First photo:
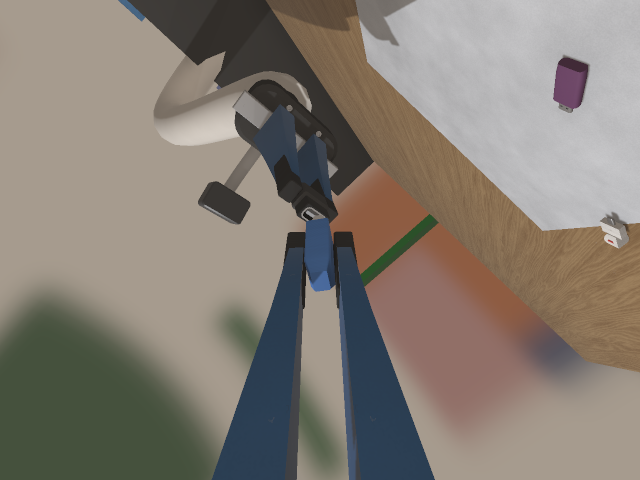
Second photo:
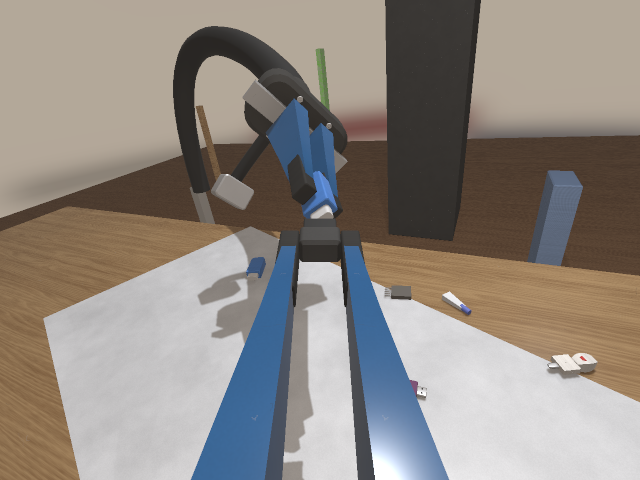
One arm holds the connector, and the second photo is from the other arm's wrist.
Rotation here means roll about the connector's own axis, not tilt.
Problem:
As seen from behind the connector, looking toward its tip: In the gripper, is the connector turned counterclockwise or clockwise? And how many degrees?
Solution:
Counterclockwise, 10°

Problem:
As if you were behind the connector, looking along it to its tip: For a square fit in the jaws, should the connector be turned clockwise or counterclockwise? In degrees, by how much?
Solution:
Clockwise, 10°
